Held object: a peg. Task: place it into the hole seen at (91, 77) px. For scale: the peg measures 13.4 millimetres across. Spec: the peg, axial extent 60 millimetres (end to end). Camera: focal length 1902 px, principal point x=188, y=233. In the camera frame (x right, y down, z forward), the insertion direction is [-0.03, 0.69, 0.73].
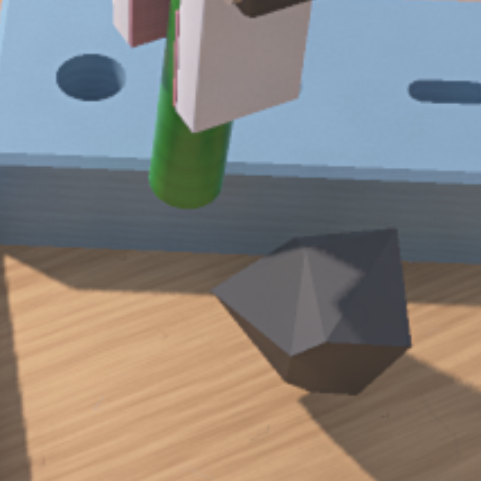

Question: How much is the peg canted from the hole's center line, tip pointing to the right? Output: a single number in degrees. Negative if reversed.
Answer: -4
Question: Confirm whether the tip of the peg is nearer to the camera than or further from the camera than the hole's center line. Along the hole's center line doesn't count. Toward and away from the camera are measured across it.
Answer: nearer
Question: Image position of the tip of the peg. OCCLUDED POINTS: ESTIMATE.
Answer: x=185, y=183
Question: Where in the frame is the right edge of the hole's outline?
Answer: x=126, y=77
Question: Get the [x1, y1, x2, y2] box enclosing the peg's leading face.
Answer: [154, 158, 216, 208]
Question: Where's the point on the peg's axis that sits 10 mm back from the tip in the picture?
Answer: x=190, y=148
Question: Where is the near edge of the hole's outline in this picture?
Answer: x=90, y=101
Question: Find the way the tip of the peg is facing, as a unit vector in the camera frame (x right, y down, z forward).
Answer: [-0.09, 0.59, 0.81]
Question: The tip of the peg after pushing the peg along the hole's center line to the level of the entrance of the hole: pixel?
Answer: x=185, y=190
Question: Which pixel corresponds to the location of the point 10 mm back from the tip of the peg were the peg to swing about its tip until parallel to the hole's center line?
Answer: x=186, y=143
